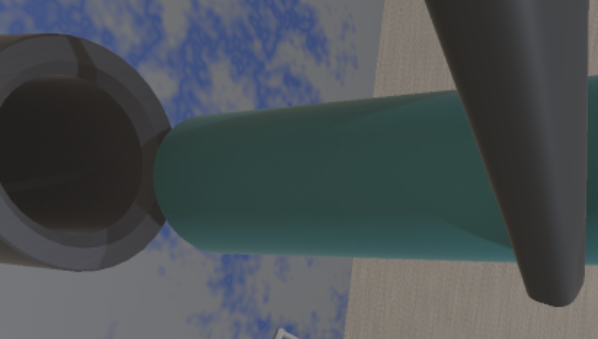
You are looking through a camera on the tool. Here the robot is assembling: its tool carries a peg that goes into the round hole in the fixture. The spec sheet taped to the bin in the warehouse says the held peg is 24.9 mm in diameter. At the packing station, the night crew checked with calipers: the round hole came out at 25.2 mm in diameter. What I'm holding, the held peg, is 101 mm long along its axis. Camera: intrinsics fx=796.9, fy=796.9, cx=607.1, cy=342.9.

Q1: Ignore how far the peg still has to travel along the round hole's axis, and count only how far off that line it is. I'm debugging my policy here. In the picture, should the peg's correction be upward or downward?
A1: Upward
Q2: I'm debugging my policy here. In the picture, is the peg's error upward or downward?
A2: Downward
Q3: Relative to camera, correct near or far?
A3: Near
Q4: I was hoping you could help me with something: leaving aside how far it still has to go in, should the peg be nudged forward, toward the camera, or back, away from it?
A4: forward
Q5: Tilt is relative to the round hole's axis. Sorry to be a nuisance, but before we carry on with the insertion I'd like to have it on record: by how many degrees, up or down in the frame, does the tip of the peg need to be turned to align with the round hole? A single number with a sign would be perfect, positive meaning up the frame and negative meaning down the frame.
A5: +3.4°
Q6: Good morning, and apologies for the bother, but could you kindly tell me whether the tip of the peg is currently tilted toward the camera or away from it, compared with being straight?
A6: Away
